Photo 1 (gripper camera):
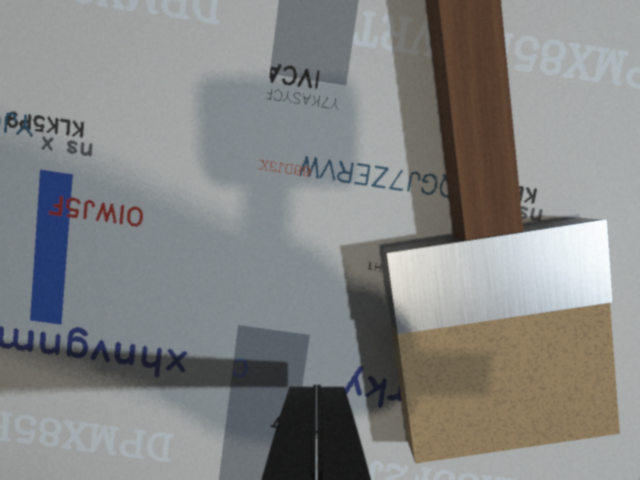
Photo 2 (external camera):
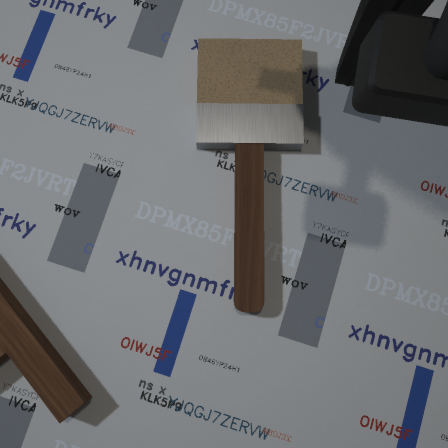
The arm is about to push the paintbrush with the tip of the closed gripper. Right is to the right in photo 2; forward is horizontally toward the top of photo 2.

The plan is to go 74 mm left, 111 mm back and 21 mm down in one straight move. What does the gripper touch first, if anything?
The paintbrush
